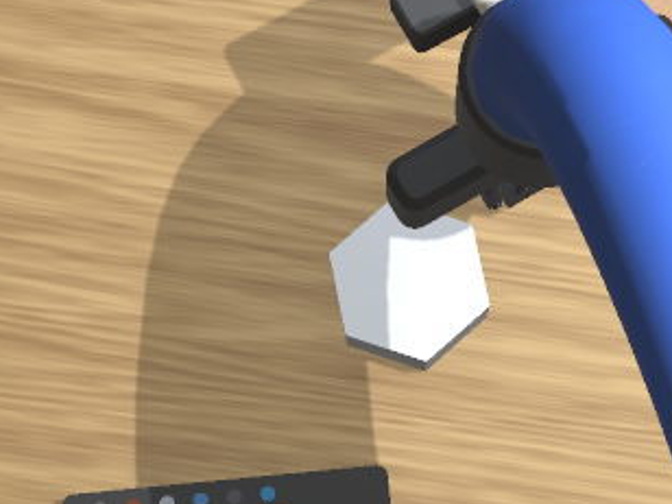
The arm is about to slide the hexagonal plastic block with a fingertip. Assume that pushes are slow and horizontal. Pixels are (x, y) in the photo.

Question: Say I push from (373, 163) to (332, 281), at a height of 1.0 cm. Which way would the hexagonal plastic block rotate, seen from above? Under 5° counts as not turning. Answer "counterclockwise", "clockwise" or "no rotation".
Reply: counterclockwise
